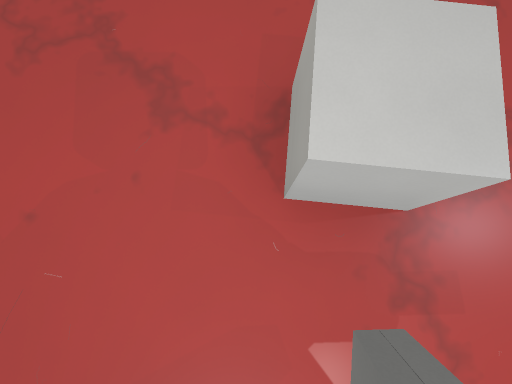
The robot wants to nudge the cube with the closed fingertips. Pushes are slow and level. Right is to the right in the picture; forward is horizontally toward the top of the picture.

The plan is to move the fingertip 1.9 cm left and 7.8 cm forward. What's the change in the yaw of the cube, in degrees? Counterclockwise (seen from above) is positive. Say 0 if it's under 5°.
-42

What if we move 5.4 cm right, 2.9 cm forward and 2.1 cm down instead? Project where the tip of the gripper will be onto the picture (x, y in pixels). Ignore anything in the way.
(489, 252)

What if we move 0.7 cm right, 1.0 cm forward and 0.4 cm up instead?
(401, 320)
